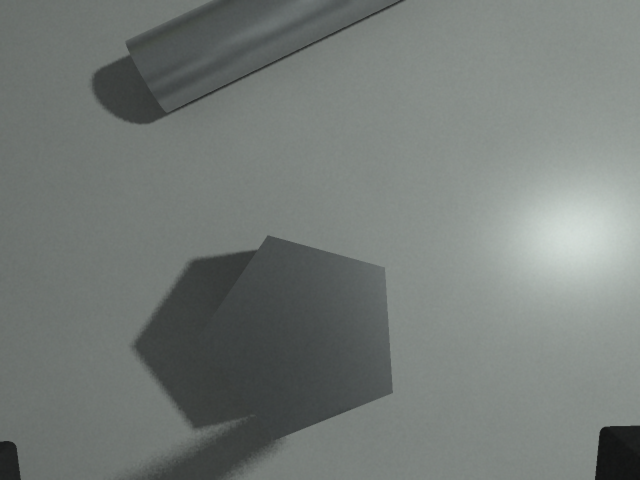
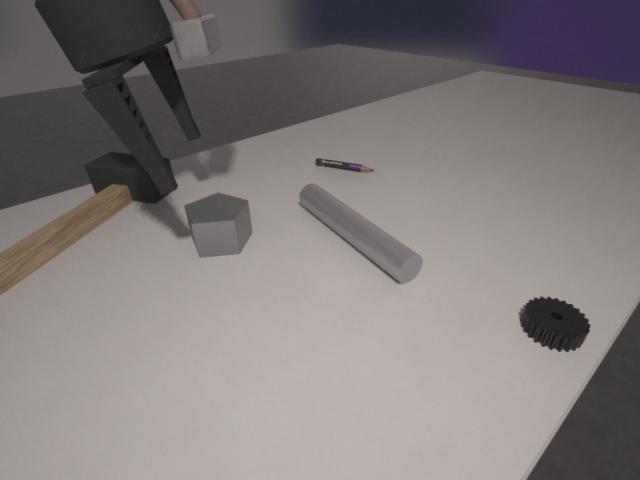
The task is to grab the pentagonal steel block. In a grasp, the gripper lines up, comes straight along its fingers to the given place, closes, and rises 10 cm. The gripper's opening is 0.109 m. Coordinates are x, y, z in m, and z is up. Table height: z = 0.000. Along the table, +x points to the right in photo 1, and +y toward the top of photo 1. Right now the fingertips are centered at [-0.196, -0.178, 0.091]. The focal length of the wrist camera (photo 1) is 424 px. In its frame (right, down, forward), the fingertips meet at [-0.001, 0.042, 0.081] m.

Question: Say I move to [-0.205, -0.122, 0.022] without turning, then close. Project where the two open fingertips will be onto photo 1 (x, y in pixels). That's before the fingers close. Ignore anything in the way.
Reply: [136, 225] and [435, 222]

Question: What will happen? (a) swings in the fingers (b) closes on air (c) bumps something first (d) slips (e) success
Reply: d

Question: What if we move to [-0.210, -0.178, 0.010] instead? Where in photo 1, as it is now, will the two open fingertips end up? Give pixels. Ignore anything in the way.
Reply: [129, 378] and [417, 372]

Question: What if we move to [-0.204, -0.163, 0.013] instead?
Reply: [144, 339] and [434, 333]
